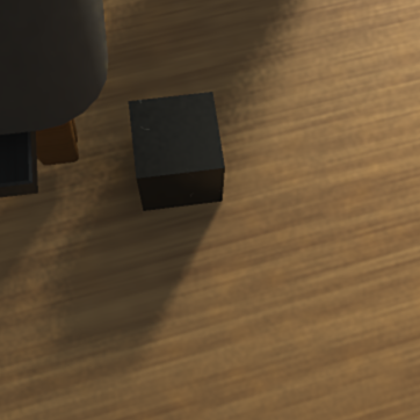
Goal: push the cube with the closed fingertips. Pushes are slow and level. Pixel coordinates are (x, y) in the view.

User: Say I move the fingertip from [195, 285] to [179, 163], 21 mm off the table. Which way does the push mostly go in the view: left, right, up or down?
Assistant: up

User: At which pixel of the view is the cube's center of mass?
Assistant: [177, 153]

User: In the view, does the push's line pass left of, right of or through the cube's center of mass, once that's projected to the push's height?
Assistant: Through it

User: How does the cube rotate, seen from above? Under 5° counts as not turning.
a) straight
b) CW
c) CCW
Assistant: a
